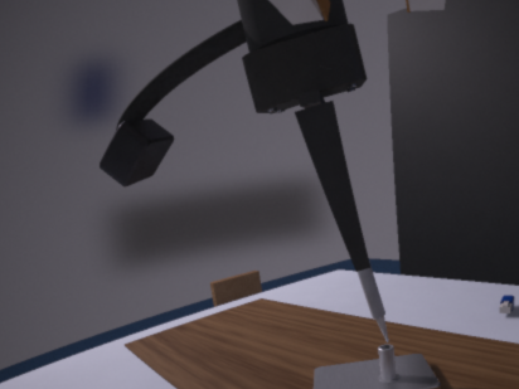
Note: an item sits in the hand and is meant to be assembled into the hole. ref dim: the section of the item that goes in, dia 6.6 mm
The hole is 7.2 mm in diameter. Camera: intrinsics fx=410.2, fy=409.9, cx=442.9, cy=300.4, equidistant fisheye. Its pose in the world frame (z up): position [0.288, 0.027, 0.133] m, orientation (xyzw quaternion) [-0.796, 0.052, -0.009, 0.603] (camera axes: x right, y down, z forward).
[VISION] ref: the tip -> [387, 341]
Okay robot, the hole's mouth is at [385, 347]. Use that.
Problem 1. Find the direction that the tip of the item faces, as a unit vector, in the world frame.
[0.18, 0.21, -0.96]
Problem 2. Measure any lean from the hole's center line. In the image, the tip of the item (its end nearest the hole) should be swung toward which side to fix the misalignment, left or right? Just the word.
left
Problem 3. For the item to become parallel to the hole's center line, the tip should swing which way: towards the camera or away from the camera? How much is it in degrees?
Towards, 11°
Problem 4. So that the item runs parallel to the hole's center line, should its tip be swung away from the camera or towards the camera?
Towards
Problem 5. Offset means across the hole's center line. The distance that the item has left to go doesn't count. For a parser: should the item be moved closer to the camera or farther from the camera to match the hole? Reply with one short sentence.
It should be moved closer to the camera.
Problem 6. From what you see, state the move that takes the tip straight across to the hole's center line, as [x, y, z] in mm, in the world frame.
[-1.1, -8.6, 0.0]
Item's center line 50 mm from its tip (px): [366, 277]
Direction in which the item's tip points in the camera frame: [0.20, 0.86, 0.48]
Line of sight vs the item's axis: 58°
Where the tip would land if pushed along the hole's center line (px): [387, 342]
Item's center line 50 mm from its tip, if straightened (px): [381, 269]
